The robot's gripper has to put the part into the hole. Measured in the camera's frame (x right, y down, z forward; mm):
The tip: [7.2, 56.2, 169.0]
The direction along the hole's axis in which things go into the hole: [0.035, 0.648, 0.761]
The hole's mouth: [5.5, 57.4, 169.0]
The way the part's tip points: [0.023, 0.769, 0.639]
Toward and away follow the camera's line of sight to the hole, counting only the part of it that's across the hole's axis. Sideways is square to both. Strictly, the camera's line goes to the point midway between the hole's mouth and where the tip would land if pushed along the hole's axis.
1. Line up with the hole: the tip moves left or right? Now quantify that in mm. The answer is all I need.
left, 1.7 mm

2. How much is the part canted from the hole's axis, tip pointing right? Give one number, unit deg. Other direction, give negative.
-1

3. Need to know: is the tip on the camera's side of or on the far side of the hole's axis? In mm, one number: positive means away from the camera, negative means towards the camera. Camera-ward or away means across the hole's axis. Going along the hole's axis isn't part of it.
1.0

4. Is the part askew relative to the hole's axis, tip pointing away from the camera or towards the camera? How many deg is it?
towards, 10°
